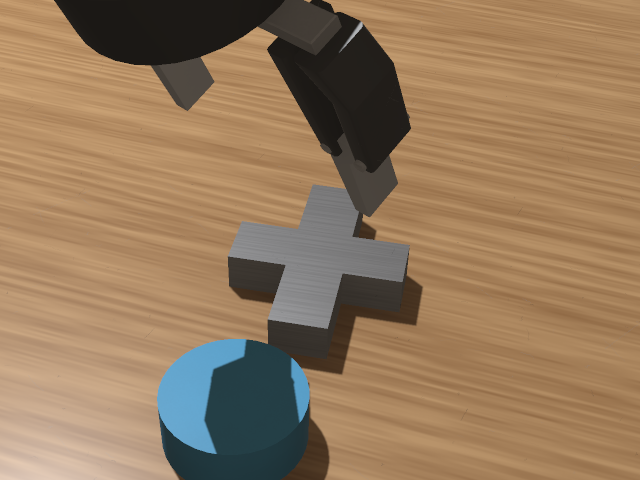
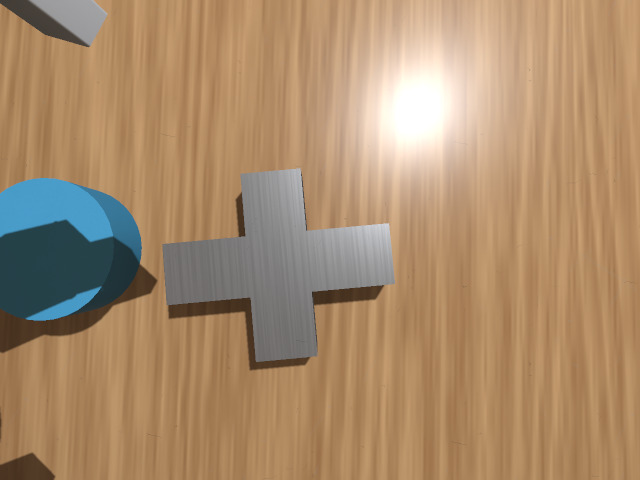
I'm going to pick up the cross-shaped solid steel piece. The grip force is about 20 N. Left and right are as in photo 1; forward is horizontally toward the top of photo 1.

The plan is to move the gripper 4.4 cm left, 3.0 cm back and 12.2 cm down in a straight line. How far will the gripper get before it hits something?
About 10.2 cm
